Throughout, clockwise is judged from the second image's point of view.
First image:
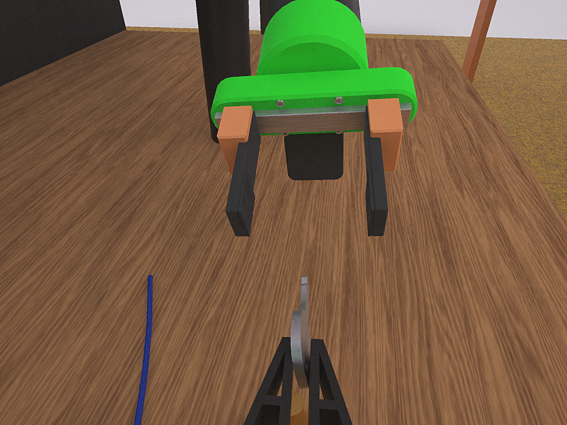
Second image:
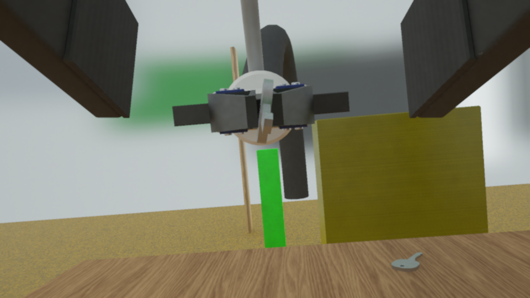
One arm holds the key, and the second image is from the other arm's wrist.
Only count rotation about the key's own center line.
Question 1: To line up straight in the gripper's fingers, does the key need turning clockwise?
no

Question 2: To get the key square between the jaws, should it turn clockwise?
no

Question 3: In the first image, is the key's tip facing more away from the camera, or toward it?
away
